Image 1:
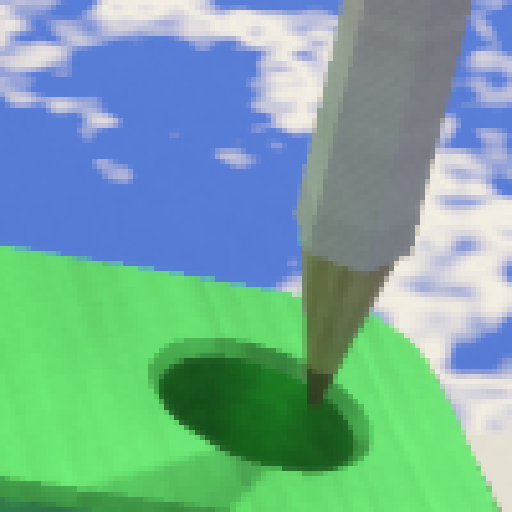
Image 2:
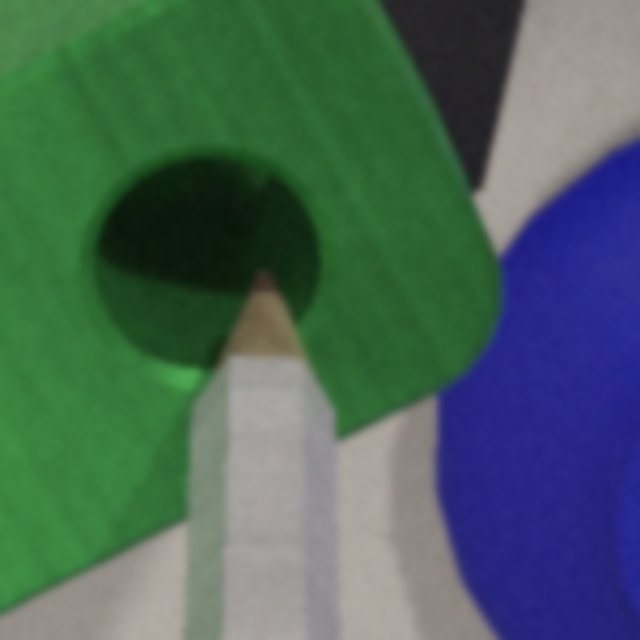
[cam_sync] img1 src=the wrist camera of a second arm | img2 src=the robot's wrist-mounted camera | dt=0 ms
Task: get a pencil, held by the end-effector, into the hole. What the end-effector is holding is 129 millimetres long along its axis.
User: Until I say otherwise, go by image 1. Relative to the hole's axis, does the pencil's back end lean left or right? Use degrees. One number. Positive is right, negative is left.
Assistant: -6

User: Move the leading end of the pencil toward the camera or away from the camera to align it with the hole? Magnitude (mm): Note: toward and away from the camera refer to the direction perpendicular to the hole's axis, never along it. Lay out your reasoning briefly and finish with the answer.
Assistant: Image 1: leading end at [313, 403], hole at [260, 403]
Image 2: leading end at [264, 277], hole at [208, 269]
Let g be the gap along the axis, d the offset away from image 1's camera, and s the offset to the right in image 1
s ≈ 3.5 mm
In image 1 it looks 1.2 mm out along the axis: 0.88 g + 0.48 d = 1.2
In image 2 it looks 1.2 mm out along the axis: 0.35 g - 0.93 d + 0.09 s = 1.2
Solving: g = 1.6 mm, d = -0.4 mm
So: Away, 0.4 mm

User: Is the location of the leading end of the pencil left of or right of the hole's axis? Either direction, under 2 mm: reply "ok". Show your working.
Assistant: Leading end at [313, 403], hole at [260, 403]
Gap along the axis ≈ 1.6 mm
Pushed straight in, it lands at [306, 422]
Its miss has a component of 49.5 px right
Scale that way ≈ 14.17 px/mm
Offset = 49.5 / 14.17 = 3.5 mm
So: Right

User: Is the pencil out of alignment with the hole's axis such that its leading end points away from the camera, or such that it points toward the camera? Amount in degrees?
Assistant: Away, 10°

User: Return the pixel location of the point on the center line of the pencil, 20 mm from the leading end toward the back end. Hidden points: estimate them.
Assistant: [365, 178]

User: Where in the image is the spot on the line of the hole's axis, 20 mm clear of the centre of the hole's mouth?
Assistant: [347, 162]

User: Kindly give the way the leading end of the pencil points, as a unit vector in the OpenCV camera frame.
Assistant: [-0.15, 0.85, 0.50]

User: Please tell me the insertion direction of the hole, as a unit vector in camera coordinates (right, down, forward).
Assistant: [-0.29, 0.89, 0.35]

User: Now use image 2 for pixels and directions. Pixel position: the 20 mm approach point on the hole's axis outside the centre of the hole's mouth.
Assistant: [230, 389]

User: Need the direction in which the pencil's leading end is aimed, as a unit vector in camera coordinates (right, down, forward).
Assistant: [0.07, -0.51, 0.86]

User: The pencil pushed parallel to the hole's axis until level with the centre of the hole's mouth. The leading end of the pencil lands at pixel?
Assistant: [262, 268]

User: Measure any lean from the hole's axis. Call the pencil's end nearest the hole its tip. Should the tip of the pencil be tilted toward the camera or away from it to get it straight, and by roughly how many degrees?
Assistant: Away from the camera, 10°
